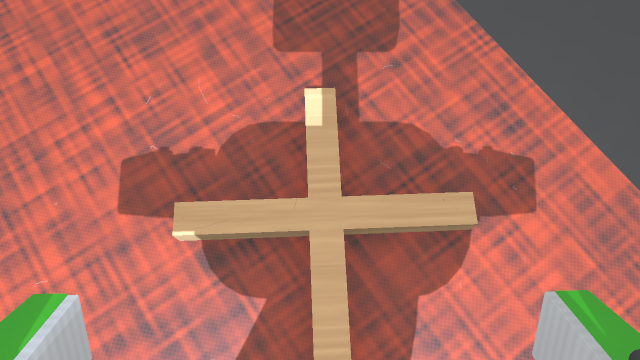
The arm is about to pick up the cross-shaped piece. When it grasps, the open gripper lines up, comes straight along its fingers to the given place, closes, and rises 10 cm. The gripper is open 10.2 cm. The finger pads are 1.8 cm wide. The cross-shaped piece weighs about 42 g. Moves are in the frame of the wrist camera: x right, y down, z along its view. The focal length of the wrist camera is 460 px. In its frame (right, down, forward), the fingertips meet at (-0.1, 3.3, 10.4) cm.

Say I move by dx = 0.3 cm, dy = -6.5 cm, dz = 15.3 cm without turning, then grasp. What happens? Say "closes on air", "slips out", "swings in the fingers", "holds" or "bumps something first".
holds

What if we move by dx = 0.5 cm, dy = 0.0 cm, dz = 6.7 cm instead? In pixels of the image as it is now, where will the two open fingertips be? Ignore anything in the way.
(192, 268) and (466, 267)

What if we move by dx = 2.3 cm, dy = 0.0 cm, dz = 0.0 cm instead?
(191, 326) and (639, 323)

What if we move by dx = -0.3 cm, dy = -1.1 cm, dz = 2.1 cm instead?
(114, 262) and (490, 260)

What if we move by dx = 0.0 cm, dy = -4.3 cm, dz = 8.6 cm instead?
(192, 156) and (439, 155)

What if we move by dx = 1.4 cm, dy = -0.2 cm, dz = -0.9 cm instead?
(133, 329) and (627, 326)

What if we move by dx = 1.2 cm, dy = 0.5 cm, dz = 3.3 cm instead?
(184, 306) and (526, 304)
